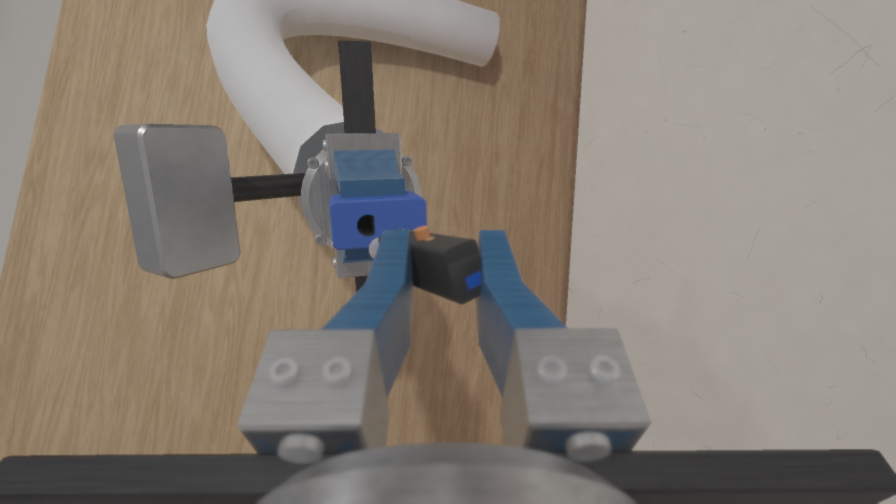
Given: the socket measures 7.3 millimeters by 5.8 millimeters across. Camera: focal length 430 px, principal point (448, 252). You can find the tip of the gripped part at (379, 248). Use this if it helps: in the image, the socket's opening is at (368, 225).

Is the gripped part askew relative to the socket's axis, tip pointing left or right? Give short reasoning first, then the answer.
Tip at (379, 248)
30 mm back along its center line: (428, 261)
If it were straight, that would be at (393, 279)
The difference has a component of 36.7 px right
At about 4.17 px/mm, that's 36.7 / 4.17 = 8.8 mm
Its rear end leans asin(8.8 / 30) = 17° that way, so its tip points left
=> Left
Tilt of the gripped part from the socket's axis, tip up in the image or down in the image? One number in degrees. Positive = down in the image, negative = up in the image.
6
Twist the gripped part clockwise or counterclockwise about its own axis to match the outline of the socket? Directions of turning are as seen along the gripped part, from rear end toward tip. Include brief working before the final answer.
Across its tip, its midline runs from (376, 238) to (382, 259)
Matched to the socket, that would run from (378, 237) to (380, 260)
So it's rolled about 13° counterclockwise
=> Clockwise
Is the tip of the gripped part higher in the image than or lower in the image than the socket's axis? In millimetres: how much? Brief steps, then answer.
Tip at (379, 248), socket at (368, 225)
Gap along the axis ≈ 14.2 mm
Pushed straight in, it lands at (374, 238)
Its miss has a component of 13.5 px down in the image
Scale that way ≈ 2.99 px/mm
Offset = 13.5 / 2.99 = 4.5 mm
=> Lower, 4.5 mm
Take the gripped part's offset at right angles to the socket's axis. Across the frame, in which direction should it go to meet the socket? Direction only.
left
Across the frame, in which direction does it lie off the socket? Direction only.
right
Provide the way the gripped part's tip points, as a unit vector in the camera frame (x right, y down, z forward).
[-0.53, -0.11, 0.84]
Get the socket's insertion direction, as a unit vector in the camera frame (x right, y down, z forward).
[-0.26, -0.25, 0.93]
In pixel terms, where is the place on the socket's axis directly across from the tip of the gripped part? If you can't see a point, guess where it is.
(372, 234)
